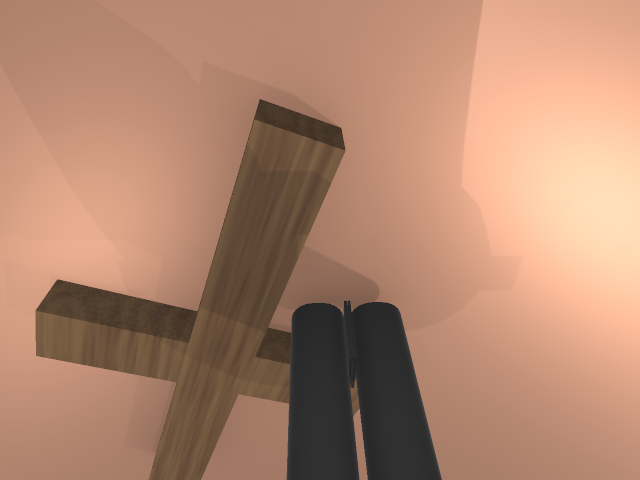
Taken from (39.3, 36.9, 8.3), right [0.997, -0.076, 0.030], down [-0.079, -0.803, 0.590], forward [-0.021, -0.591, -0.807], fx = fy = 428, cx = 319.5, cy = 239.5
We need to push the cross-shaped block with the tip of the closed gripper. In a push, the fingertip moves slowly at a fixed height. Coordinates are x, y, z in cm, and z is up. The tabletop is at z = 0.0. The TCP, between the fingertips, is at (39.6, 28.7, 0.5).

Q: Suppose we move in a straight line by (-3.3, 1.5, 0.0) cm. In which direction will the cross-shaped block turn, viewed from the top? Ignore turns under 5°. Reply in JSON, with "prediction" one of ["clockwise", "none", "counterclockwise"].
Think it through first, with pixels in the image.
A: The push goes from (346, 316) to (206, 282).
In the image, it goes mostly left.
The center of mass is at (218, 353).
The push's line passes above the center of mass.
Pushing left, above the center of mass, turns it counterclockwise.
Answer: {"prediction": "counterclockwise"}

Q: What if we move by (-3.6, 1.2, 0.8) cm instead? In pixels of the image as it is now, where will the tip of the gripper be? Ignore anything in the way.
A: (191, 316)

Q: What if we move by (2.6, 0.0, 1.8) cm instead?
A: (465, 364)
